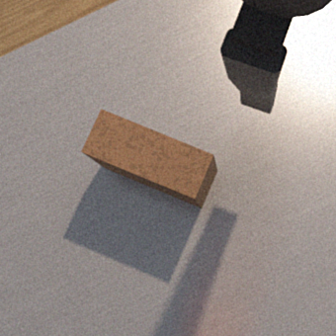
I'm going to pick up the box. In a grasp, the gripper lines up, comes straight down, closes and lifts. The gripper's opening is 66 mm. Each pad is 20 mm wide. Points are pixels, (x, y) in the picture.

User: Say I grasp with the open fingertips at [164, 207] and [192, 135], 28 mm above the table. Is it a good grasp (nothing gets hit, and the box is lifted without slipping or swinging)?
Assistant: Yes
